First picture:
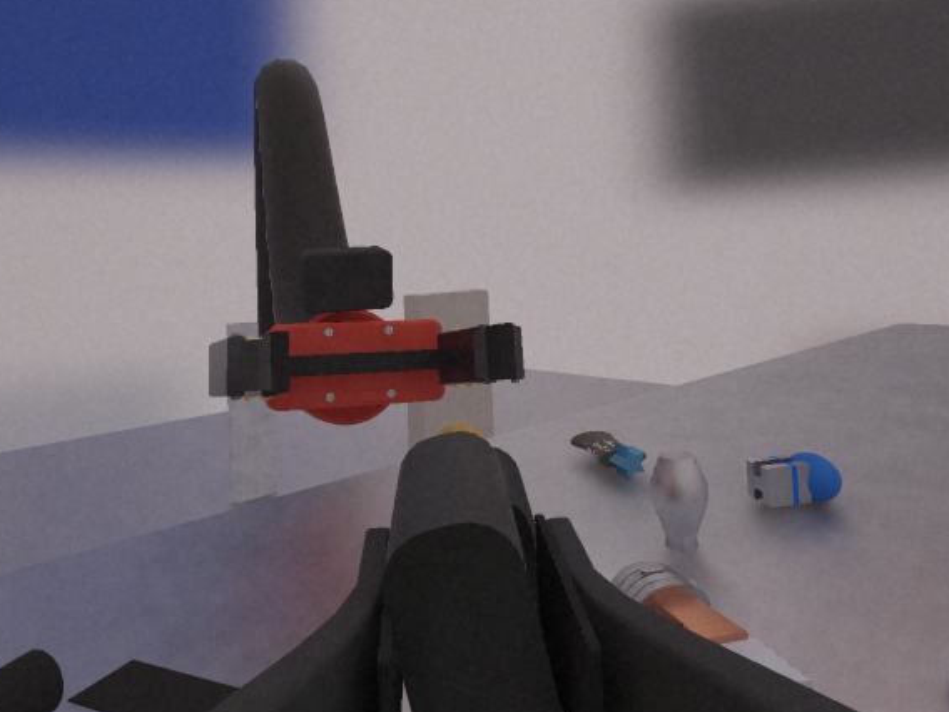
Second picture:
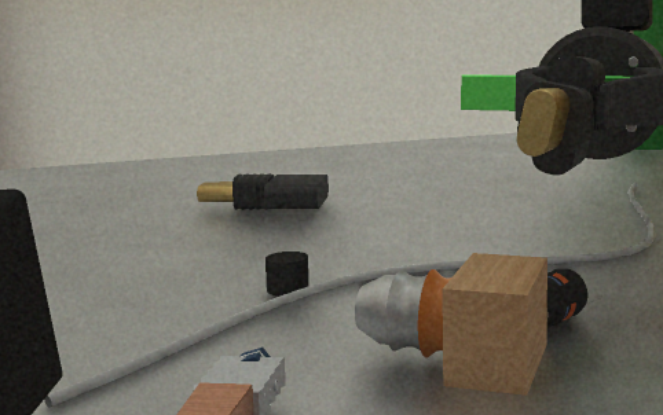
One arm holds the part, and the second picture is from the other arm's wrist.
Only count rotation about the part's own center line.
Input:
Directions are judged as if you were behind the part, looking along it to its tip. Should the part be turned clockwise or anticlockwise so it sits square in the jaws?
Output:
clockwise

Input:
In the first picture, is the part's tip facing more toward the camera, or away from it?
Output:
away
